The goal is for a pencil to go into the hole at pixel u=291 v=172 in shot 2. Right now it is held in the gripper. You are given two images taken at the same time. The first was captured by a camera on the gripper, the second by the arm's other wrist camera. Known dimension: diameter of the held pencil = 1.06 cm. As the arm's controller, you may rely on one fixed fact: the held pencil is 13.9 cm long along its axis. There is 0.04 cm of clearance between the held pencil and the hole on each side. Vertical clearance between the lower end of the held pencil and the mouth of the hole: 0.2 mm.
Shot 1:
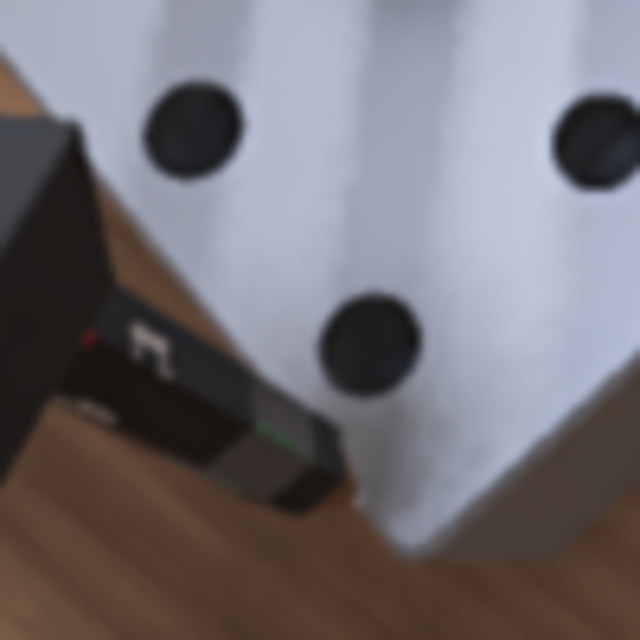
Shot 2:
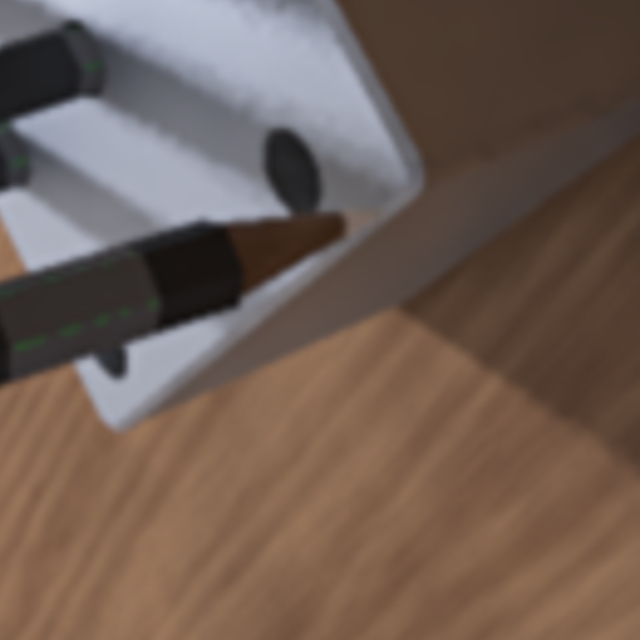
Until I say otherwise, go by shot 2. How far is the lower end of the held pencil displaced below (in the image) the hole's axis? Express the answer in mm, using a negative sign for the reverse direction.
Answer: 8.1
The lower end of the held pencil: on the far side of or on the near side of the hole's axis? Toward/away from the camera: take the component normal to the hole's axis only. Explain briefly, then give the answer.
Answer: Shot 2: leading end at (378,212), hole at (291,172)
Shot 1: leading end at (358,499), hole at (369,345)
Let g be the gap along the axis, d the offset away from shot 2's camera, and s the offset downward in shot 2
s ≈ 8.1 mm
In shot 2 it looks -7.5 mm out along the axis: 0.84 g + 0.55 d - 0.01 s = -7.5
In shot 1 it looks 15.4 mm across the axis (down is positive): -0.69 d + 0.73 s = 15.4
Solving: g = 0.2 mm, d = -13.7 mm
So: near side
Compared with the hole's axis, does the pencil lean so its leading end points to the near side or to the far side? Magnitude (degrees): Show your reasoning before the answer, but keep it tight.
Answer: Leading end at (378,212)
30 mm back along its center line: (140,288)
If it were straight, that would be at (160,303)
The difference has a component of 16.2 px to the far side
At about 4.49 px/mm, that's 16.2 / 4.49 = 3.6 mm
Its rear end leans asin(3.6 / 30) = 7° that way, so its leading end points to the near side
So: 7 degrees to the near side
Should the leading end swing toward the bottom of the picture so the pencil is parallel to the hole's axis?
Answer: no
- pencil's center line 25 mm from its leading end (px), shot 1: (281,455)
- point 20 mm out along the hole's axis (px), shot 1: (308,328)
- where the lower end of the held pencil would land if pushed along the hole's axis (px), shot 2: (379,212)
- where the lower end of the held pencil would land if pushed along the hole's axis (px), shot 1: (358,499)
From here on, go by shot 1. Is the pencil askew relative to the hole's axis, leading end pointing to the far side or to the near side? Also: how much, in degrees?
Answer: 1 degree to the near side
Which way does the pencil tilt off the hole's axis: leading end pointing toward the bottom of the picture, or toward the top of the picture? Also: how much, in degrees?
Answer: 8 degrees down
